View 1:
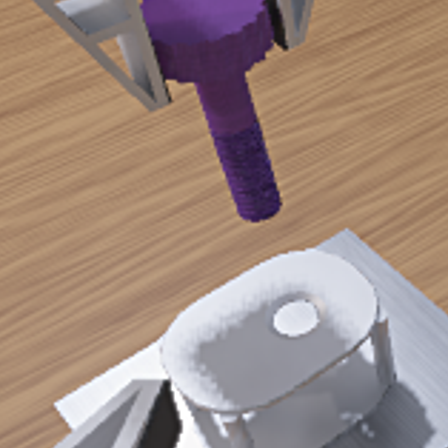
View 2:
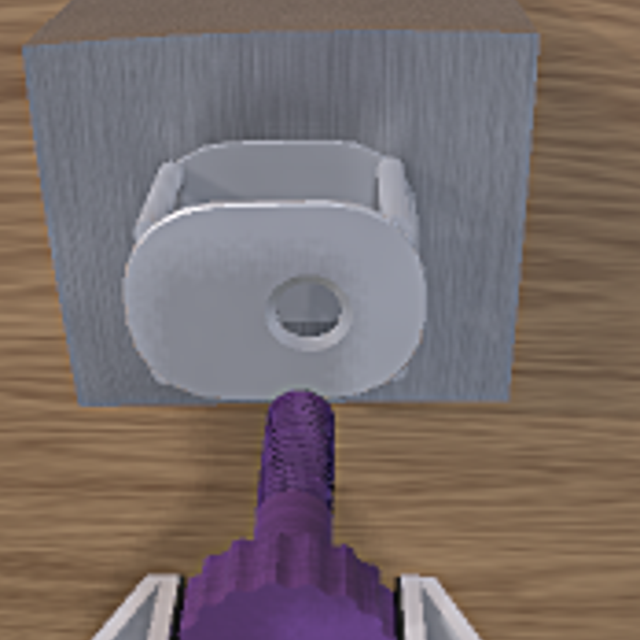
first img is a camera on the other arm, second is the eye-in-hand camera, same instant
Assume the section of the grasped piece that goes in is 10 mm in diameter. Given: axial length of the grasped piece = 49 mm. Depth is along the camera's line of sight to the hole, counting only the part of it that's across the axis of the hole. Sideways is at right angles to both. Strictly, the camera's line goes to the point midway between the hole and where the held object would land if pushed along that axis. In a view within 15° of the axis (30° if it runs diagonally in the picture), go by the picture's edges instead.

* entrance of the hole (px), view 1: (295, 314)
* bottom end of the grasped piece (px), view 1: (260, 208)
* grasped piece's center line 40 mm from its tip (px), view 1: (210, 50)
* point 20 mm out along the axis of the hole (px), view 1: (280, 260)
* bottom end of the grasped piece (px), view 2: (300, 417)
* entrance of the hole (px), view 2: (308, 313)
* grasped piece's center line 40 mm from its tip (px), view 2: (289, 610)
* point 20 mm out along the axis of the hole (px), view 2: (305, 377)
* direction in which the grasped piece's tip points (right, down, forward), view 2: [-0.04, -0.58, 0.81]
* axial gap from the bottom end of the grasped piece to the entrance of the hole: 35 mm
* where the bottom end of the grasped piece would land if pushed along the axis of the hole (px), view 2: (307, 299)
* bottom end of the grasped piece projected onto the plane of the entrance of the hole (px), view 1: (288, 308)
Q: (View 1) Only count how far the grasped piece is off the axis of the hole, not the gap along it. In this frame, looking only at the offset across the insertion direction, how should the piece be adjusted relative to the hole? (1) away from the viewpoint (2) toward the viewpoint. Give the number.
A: 2
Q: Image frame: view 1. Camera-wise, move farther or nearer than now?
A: Nearer
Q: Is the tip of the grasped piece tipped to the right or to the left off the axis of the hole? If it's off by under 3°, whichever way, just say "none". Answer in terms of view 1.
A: none
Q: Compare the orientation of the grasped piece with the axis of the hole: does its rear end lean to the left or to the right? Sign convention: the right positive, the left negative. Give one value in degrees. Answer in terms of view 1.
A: -1.0
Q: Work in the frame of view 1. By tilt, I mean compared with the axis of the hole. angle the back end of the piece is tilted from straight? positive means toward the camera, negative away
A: -2.7°
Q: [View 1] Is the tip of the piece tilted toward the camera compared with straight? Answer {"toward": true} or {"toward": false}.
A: {"toward": true}
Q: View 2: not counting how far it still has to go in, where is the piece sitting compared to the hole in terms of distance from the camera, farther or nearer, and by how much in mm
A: nearer, 3 mm
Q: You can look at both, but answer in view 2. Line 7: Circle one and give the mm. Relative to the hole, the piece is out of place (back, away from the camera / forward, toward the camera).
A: Forward, toward the camera, 3 mm
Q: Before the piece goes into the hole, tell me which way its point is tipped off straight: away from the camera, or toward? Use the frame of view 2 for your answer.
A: Away
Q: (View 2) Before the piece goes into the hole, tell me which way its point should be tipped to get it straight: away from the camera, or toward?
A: Toward
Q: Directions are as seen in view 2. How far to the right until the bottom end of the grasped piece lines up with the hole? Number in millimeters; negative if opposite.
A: 0
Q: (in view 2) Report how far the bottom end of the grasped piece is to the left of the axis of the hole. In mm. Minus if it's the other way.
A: 0
